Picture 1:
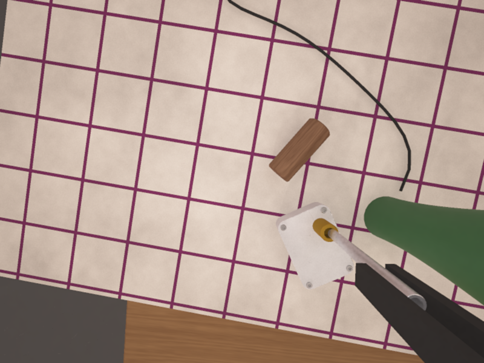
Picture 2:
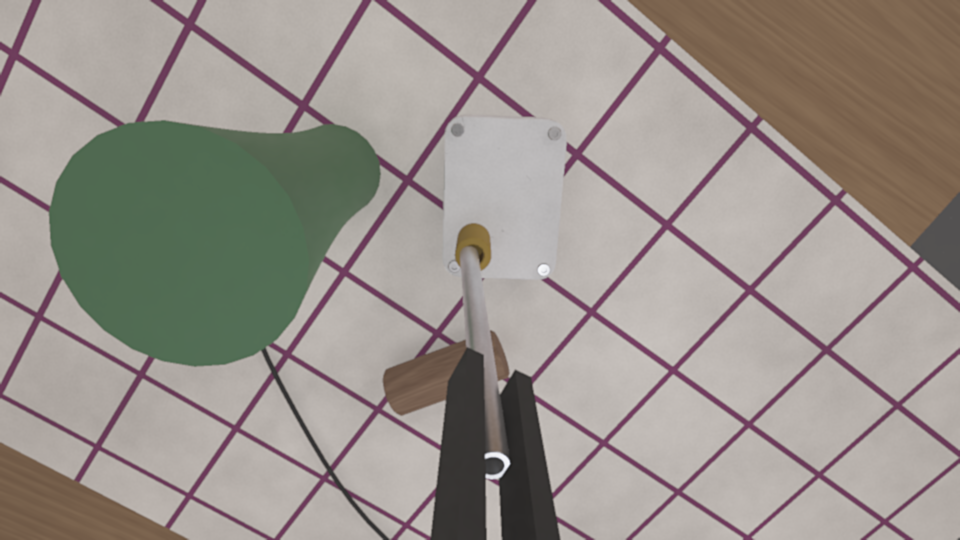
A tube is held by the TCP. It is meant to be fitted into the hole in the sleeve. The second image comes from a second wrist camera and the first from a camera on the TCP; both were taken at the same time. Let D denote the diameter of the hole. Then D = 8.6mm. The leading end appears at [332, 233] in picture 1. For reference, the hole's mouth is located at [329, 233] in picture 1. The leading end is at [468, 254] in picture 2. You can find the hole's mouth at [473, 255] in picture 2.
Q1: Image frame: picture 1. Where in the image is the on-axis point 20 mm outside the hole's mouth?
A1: [338, 240]
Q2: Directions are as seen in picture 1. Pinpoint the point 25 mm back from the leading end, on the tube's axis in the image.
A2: [341, 241]
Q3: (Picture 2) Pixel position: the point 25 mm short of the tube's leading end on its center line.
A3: [471, 281]
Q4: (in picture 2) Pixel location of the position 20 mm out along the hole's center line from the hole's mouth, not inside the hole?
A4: [472, 271]
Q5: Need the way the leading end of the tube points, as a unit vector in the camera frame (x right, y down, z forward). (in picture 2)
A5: [-0.06, -0.40, 0.91]
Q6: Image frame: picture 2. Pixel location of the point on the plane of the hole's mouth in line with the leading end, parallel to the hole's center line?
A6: [468, 253]
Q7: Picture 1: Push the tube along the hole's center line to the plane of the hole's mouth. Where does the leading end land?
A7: [331, 233]
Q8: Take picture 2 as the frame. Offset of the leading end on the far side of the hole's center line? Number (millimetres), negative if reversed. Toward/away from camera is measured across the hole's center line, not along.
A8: -0.6
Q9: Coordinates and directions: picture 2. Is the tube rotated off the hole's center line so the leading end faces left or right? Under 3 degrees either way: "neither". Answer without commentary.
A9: Left
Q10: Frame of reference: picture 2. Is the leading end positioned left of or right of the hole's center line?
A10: Left
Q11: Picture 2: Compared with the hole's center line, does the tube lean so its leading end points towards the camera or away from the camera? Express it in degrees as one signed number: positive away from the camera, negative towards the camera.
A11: -5
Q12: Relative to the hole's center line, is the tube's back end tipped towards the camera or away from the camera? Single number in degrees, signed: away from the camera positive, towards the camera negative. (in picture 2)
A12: 5
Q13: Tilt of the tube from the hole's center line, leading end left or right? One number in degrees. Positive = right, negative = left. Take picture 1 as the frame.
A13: 5
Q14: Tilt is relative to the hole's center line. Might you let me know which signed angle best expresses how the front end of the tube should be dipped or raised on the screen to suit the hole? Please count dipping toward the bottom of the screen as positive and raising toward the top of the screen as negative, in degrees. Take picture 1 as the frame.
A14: -3°
